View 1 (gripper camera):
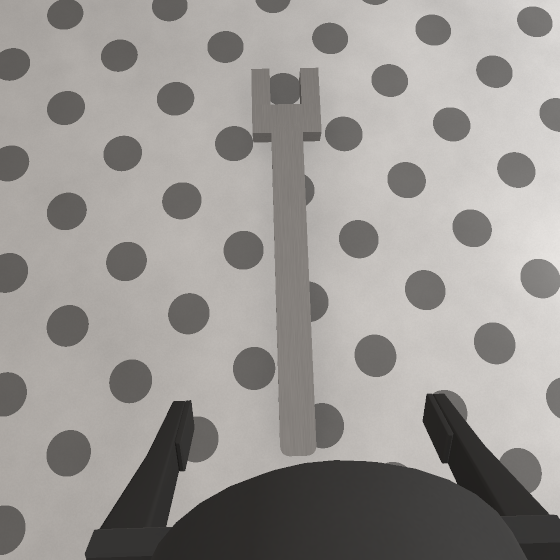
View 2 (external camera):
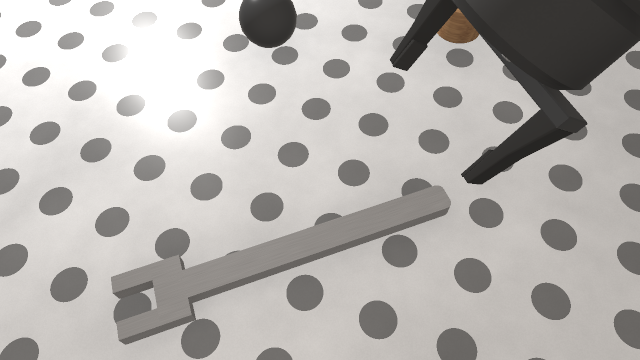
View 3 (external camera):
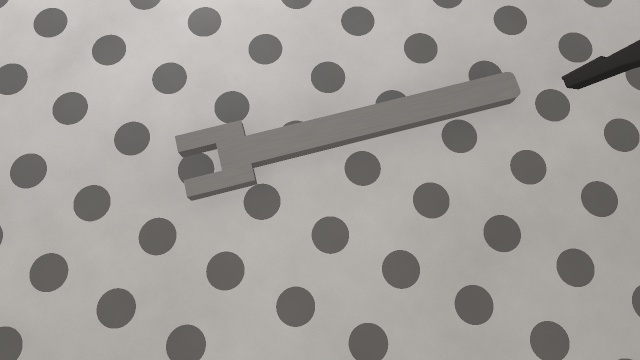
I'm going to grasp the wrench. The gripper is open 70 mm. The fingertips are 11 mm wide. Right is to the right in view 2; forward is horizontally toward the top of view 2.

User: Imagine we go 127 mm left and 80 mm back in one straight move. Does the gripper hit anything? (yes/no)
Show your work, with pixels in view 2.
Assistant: Path of the gripper's tip: (431, 118) to (134, 279)
Height above the table: 102 mm to 102 mm
Nothing is in the way.
Answer: no
